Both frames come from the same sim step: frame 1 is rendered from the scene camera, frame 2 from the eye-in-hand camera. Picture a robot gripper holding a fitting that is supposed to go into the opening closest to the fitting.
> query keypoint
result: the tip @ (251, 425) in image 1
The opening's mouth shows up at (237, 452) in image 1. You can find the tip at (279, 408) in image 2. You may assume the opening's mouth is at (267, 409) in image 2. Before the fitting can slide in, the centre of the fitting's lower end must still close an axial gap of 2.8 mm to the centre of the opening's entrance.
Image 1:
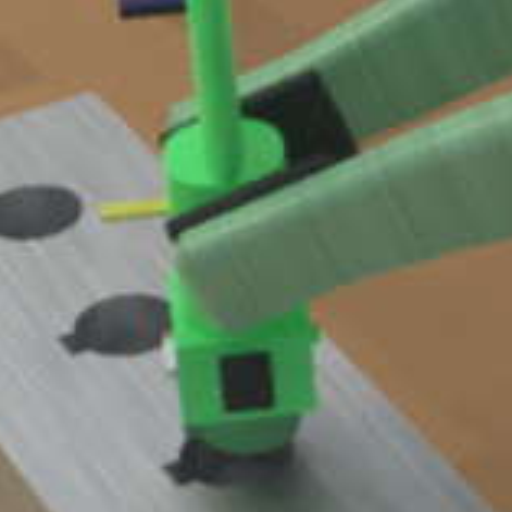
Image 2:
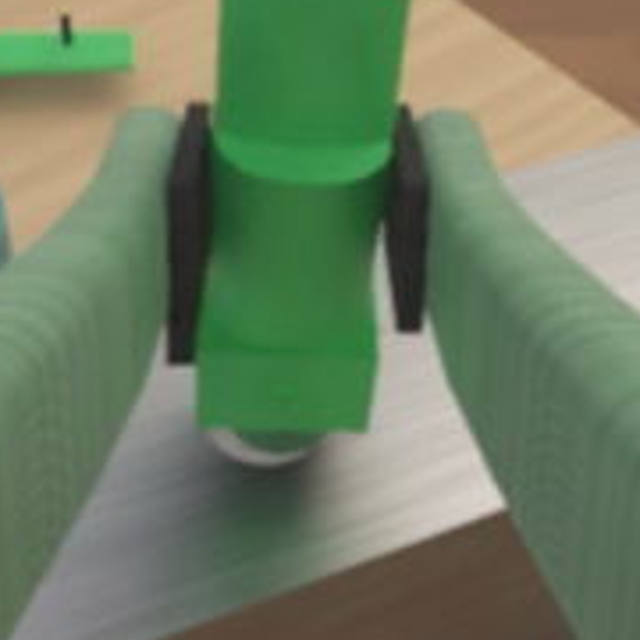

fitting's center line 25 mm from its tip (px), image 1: (233, 250)
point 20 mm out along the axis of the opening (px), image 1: (224, 316)
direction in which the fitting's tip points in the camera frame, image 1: [0.04, 0.85, 0.52]
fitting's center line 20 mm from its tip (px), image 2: (290, 276)
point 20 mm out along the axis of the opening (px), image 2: (269, 282)
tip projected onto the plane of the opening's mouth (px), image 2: (278, 425)
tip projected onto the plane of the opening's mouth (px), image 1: (253, 443)

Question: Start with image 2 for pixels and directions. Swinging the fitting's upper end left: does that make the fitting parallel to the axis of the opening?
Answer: yes

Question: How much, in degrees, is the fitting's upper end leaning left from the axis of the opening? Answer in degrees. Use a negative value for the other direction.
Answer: -2

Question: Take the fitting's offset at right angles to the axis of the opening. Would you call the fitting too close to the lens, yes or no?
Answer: Yes

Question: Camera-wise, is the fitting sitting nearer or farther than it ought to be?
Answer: nearer

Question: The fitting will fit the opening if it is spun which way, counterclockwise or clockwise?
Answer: counterclockwise

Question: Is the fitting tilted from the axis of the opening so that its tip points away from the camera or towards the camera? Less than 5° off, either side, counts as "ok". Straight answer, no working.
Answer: ok

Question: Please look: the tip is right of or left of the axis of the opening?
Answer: right

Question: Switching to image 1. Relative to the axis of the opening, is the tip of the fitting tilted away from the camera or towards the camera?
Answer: towards

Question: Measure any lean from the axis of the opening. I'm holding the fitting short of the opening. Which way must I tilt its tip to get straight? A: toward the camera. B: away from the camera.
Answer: B
